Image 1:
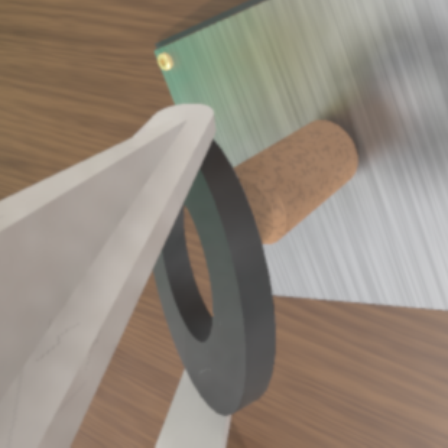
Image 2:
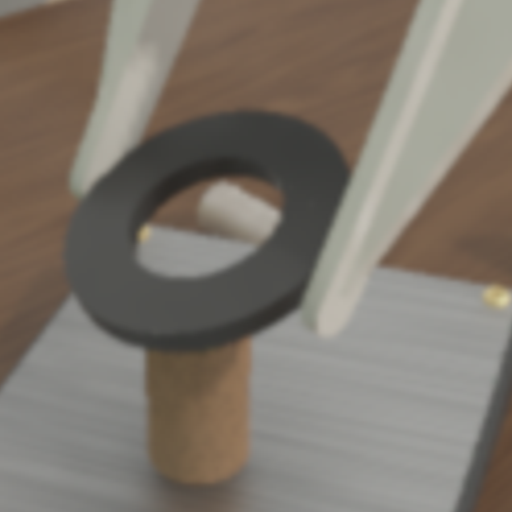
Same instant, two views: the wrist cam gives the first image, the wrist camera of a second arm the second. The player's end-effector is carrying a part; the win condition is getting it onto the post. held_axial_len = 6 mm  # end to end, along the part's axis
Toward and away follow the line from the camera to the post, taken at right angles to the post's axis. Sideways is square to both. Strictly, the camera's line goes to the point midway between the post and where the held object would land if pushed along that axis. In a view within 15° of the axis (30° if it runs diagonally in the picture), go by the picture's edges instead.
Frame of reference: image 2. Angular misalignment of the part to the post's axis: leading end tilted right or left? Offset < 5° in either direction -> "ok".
Right

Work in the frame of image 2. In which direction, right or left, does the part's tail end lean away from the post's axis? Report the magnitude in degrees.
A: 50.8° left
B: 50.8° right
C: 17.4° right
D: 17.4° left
D

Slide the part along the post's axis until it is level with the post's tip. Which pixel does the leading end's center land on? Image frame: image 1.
[259, 217]

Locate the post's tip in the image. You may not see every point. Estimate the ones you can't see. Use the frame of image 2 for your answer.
[197, 311]

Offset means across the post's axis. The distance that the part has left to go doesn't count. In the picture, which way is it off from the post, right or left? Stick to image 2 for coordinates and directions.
right

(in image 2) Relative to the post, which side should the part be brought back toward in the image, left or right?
Left

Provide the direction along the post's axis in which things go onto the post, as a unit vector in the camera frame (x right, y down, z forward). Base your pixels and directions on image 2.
[0.07, 0.87, 0.48]

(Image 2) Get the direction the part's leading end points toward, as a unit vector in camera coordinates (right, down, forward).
[0.38, 0.71, 0.59]

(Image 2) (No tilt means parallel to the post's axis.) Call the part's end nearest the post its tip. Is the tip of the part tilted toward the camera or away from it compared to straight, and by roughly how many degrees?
Away from the camera, 12.2°

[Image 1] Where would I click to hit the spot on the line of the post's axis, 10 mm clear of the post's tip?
[215, 232]

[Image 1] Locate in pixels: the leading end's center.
[209, 255]

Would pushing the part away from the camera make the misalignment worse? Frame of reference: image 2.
Yes

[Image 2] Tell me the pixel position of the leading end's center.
[213, 235]

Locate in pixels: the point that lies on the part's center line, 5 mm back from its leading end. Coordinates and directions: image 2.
[205, 217]

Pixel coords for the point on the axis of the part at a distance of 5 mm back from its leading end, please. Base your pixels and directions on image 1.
[185, 263]

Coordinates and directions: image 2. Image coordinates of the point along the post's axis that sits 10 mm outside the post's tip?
[196, 268]

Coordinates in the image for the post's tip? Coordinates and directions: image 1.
[246, 210]

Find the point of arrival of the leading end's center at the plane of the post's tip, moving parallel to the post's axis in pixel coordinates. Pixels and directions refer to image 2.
[213, 303]
